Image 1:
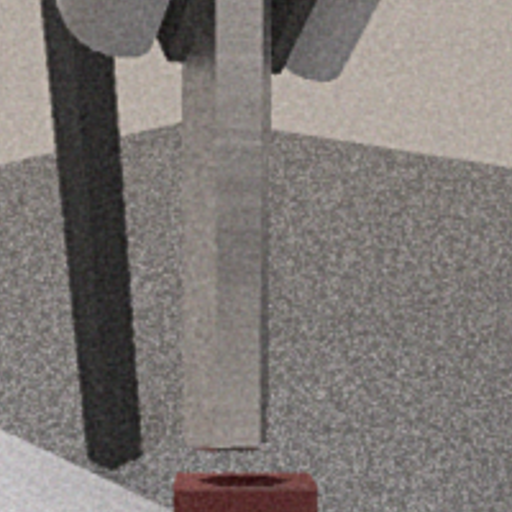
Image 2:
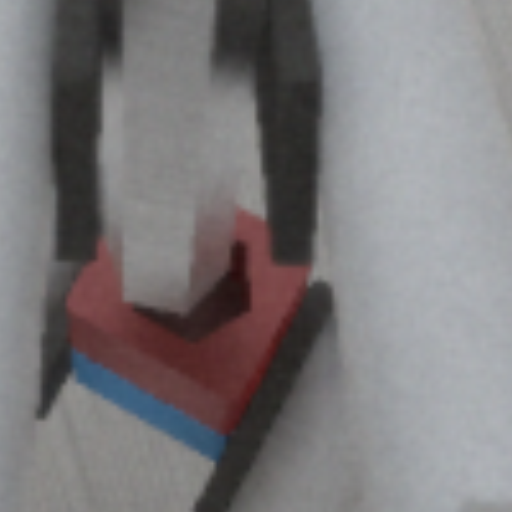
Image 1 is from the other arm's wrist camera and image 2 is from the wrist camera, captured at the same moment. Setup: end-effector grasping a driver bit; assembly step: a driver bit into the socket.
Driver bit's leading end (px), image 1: (226, 448)
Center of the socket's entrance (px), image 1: (244, 480)
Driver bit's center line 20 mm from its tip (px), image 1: (226, 254)
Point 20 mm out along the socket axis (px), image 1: (245, 290)
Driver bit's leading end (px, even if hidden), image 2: (166, 258)
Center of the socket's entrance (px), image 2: (191, 277)
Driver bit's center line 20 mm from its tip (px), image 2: (171, 174)
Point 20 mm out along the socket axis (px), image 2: (199, 197)
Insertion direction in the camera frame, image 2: [0.03, 0.45, 0.89]
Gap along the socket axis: 4 mm
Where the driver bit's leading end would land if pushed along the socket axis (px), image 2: (165, 271)
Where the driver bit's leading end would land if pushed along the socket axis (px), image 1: (226, 481)

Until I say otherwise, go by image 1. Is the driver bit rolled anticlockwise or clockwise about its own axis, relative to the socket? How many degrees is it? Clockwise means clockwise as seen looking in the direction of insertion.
17 deg anticlockwise

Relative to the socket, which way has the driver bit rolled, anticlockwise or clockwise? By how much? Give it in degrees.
17 deg anticlockwise
